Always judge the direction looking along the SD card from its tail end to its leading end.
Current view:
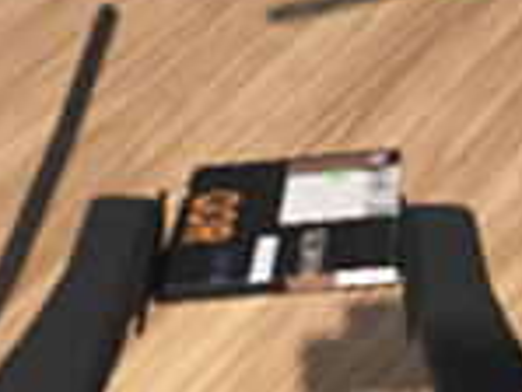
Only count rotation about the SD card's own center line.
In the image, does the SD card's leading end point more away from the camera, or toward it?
away
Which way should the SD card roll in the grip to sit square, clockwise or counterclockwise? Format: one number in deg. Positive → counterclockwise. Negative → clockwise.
-8.3
